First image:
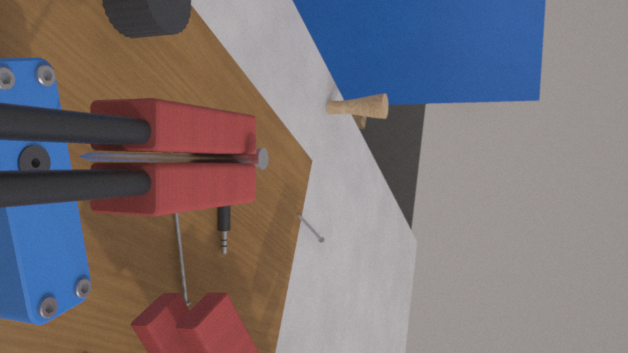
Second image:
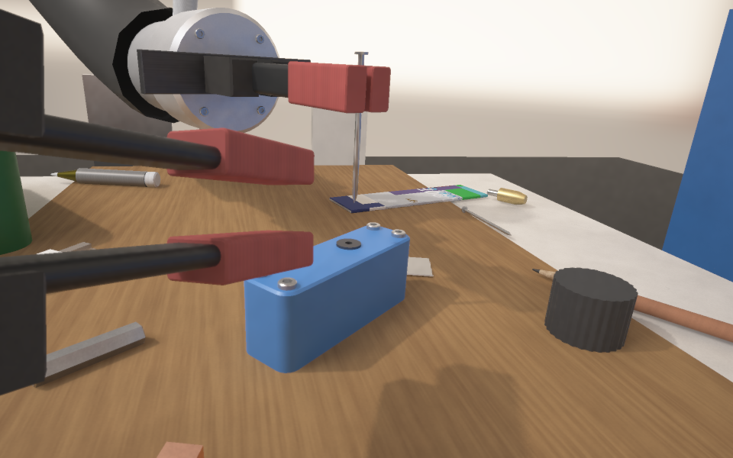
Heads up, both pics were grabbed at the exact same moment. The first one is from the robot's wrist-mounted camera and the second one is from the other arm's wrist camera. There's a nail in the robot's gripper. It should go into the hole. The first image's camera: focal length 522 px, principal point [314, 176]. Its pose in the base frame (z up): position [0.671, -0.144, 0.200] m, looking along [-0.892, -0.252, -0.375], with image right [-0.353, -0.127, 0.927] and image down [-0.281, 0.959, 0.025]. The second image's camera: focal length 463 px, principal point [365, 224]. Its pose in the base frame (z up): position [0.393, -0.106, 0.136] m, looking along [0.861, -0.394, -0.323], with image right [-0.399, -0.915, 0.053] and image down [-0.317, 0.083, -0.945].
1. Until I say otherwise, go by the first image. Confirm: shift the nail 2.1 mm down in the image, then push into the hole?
Yes. It's already straight, so go ahead.
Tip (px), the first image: [79, 156]
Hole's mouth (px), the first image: [35, 162]
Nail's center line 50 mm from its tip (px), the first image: [232, 158]
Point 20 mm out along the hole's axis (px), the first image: [87, 164]
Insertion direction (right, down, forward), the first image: [-0.93, -0.02, 0.37]
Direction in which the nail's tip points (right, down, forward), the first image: [-0.93, -0.02, 0.37]
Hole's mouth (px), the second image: [348, 242]
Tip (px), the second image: [354, 202]
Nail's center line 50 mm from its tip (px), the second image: [360, 76]
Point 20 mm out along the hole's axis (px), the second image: [350, 197]
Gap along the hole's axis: 17.3 mm
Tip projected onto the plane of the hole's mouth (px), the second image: [352, 241]
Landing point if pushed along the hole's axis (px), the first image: [35, 155]
